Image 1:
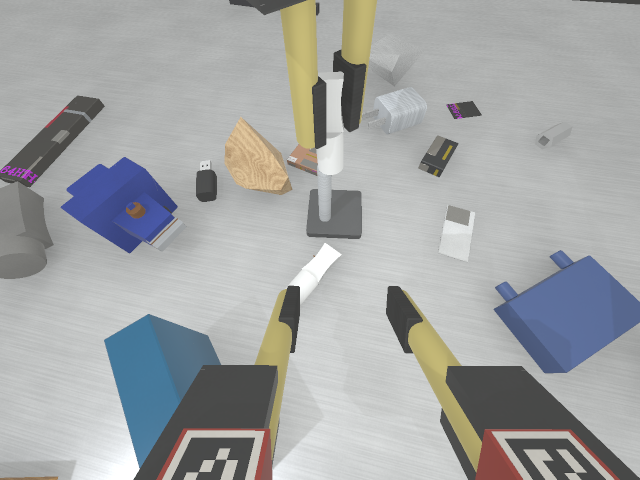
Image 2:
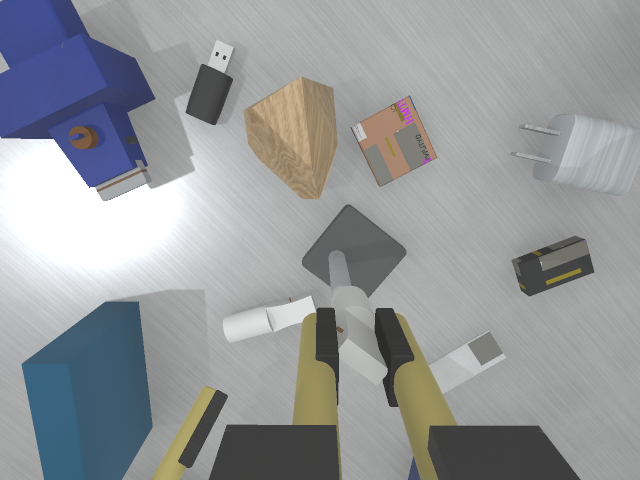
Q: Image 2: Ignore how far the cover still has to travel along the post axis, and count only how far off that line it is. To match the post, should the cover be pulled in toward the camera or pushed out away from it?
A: Pulled in
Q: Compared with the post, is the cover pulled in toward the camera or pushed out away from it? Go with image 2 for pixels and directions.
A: Pushed out
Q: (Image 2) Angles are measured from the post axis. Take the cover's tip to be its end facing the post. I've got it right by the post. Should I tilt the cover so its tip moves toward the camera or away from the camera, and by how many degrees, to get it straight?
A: Tip toward the camera, 4.7°
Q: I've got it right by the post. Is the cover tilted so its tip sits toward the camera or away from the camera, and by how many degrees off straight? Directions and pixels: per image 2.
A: Tip away from the camera, 4.7°
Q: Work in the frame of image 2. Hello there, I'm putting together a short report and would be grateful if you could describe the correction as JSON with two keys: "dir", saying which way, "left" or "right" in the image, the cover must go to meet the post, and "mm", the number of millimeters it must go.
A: {"dir": "left", "mm": 2}
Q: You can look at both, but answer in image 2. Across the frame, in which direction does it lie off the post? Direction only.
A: right
